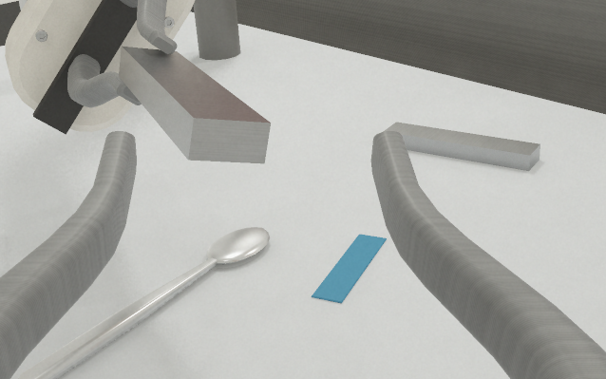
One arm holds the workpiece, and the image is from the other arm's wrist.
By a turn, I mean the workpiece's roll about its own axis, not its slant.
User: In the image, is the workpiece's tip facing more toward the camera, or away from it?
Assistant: Toward
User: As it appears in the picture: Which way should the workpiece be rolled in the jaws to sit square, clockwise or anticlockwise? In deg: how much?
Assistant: 26 deg clockwise
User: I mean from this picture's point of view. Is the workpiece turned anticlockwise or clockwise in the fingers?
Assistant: Anticlockwise
